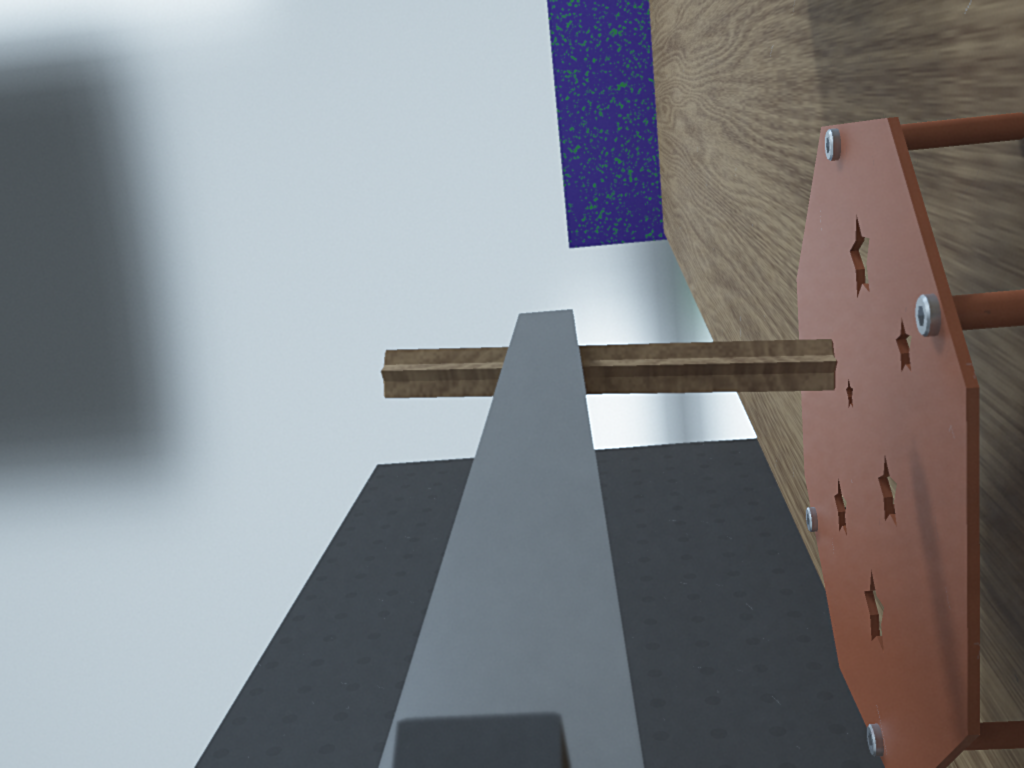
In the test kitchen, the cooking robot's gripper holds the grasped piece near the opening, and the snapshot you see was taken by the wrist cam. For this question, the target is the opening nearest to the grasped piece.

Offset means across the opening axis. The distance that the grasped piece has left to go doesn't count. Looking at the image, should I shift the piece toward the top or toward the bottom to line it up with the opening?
Shift it toward the top of the image.

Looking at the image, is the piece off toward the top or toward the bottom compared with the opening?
It's off toward the bottom of the image.

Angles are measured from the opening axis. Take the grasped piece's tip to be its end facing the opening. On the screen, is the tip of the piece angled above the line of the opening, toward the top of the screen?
No

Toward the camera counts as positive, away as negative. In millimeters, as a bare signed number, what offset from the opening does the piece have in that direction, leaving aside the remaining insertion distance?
-5

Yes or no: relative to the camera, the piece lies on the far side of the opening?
Yes
